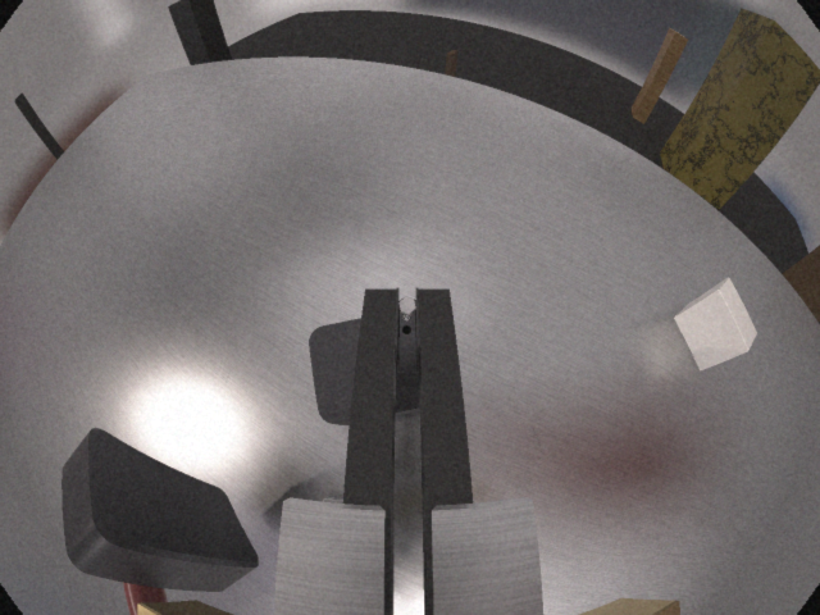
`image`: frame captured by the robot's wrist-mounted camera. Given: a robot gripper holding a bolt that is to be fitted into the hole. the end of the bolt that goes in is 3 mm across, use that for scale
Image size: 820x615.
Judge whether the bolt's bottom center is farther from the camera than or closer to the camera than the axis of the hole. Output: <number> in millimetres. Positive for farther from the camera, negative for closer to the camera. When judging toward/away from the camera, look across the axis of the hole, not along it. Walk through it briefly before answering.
Bottom at (406, 316), hole at (406, 329)
Gap along the axis ≈ 16.9 mm
Pushed straight in, it lands at (406, 332)
Its miss has a component of 3.4 px closer to the camera
Scale that way ≈ 2.46 px/mm
Offset = 3.4 / 2.46 = 1.4 mm
So: -1.4
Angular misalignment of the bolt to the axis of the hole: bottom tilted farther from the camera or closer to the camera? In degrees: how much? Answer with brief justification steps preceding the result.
Bottom at (406, 316)
10 mm back along its center line: (407, 311)
If it were straight, that would be at (406, 304)
The difference has a component of 6.7 px closer to the camera
At about 3.05 px/mm, that's 6.7 / 3.05 = 2.2 mm
Its back end leans asin(2.2 / 10) = 13° that way, so its bottom points farther from the camera
So: Farther, 13°
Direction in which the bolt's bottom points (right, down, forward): [-0.02, 0.19, 0.98]
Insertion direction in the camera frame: [-0.01, 0.40, 0.92]
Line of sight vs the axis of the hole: 19°
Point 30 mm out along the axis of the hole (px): (406, 295)
